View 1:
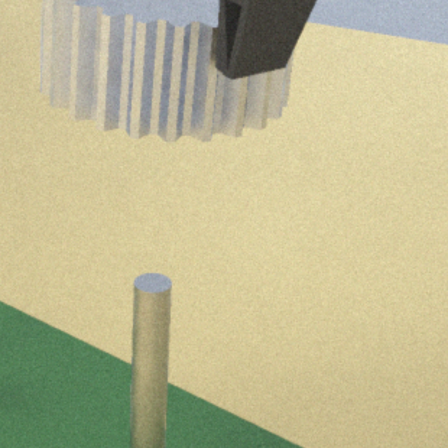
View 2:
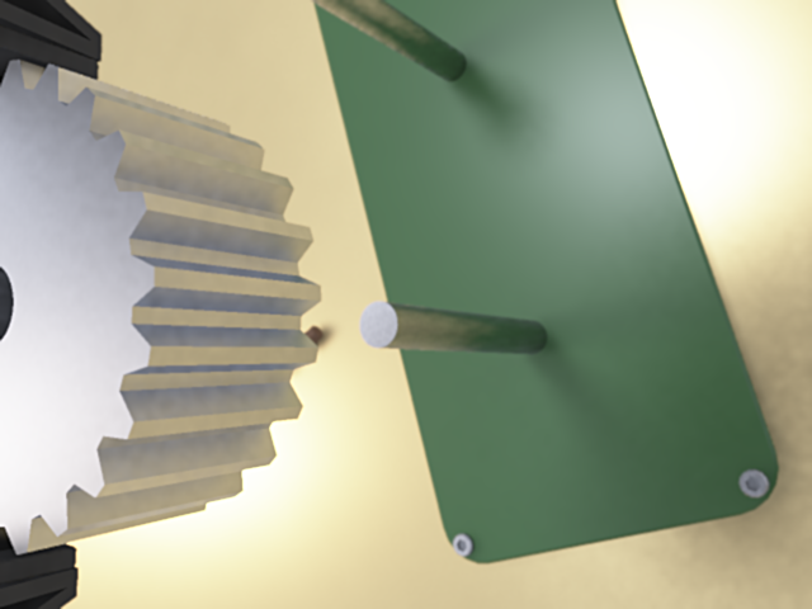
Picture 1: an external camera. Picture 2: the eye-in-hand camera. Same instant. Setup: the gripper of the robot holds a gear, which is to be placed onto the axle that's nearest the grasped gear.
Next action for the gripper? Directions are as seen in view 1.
Swing the gear's rear end 2 deg left, pivoting on its leading end. Move the gear 1.0 mm left. Then slide it straight on.
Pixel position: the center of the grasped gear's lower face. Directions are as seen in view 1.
(164, 88)
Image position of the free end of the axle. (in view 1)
(152, 282)
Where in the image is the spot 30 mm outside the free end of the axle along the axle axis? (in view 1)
(157, 153)
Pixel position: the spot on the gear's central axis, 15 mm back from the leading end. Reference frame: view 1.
(170, 15)
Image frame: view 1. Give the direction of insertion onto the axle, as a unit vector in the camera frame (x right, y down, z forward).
[-0.06, 0.88, 0.46]
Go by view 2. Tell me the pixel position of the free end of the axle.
(378, 324)
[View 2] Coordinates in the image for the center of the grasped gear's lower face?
(166, 314)
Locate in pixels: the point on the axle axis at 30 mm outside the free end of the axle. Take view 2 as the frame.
(248, 313)
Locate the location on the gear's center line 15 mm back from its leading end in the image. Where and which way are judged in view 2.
(52, 308)
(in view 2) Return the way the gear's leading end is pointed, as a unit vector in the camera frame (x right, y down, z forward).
[0.53, 0.04, 0.85]
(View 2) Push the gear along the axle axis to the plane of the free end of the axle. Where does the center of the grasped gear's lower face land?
(380, 330)
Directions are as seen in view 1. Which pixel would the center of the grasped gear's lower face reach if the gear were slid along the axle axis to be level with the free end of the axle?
(157, 283)
